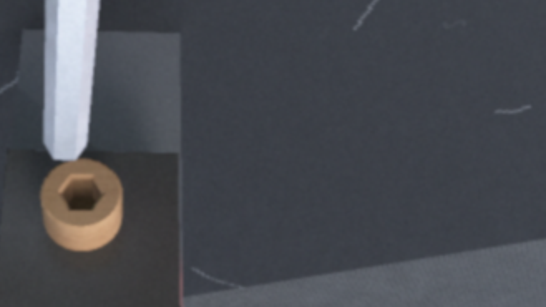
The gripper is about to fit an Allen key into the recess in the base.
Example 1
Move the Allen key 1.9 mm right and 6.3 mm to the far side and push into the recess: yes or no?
No. Tilt the Allen key's rear end 3 degrees left and 4 degrees to the far side, pivoting on its leading end. Then make that move, and guide it straight in.
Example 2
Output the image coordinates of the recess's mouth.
(81, 192)
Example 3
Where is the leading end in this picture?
(65, 144)
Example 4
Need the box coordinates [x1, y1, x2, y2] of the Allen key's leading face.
[45, 128, 85, 161]
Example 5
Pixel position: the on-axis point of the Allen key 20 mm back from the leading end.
(69, 64)
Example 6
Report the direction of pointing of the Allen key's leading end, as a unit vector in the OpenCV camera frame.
[-0.10, 0.48, 0.87]
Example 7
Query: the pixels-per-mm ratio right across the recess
6.3
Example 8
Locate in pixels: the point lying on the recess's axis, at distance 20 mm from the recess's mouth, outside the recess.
(78, 123)
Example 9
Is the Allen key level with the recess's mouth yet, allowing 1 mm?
No
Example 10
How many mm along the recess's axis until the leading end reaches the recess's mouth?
24.8 mm
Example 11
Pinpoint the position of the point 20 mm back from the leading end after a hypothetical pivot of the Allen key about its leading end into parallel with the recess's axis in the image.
(58, 56)
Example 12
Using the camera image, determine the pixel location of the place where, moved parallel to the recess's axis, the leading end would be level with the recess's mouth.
(71, 228)
